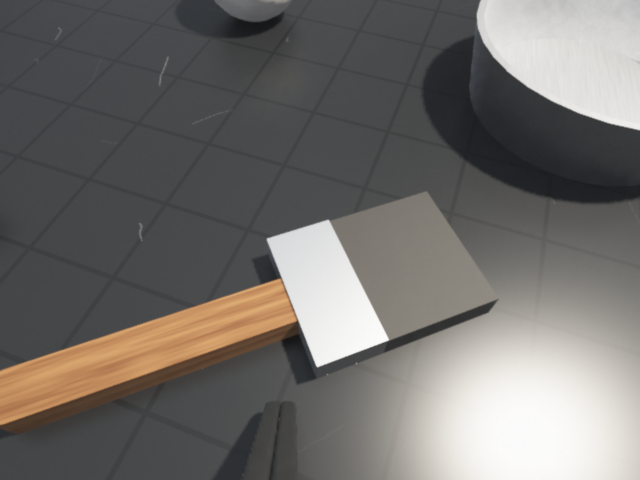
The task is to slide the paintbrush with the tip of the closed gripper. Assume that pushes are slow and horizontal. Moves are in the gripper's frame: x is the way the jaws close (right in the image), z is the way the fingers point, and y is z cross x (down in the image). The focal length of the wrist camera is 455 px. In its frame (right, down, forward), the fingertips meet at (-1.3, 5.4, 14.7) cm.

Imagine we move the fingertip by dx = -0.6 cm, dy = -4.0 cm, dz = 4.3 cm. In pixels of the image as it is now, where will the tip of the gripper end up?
(274, 254)

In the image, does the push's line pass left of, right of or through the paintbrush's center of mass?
Left of it

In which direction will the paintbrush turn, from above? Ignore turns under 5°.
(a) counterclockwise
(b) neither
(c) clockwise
c
